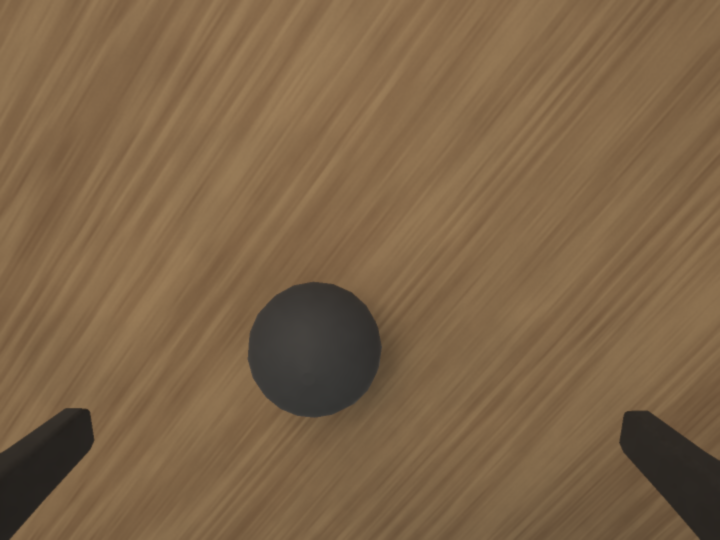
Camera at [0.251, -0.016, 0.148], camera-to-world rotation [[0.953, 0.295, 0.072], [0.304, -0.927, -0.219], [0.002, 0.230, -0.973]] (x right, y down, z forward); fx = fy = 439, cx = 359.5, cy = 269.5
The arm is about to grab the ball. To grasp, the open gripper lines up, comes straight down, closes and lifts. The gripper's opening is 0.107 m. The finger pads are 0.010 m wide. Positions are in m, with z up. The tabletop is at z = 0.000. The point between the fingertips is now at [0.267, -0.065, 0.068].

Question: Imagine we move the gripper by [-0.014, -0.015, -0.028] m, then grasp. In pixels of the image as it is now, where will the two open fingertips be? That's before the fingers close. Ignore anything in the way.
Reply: [92, 397] and [488, 398]

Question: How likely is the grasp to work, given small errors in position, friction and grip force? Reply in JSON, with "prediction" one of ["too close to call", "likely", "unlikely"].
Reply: {"prediction": "unlikely"}

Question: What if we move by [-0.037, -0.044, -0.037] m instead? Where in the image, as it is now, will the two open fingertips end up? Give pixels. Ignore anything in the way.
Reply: [15, 447] and [372, 448]

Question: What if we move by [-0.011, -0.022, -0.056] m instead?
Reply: [147, 377] and [466, 378]
